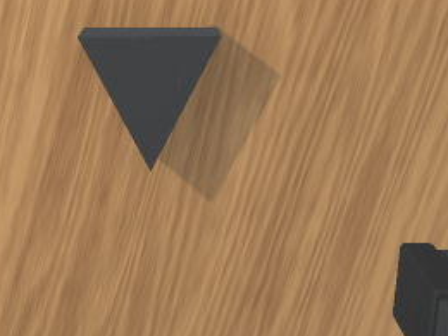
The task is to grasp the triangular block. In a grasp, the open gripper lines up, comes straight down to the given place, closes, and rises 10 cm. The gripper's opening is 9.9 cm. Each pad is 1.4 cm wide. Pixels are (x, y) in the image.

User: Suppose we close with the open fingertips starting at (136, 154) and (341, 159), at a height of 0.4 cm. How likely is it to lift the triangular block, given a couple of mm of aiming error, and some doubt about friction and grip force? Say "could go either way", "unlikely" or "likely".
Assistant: unlikely
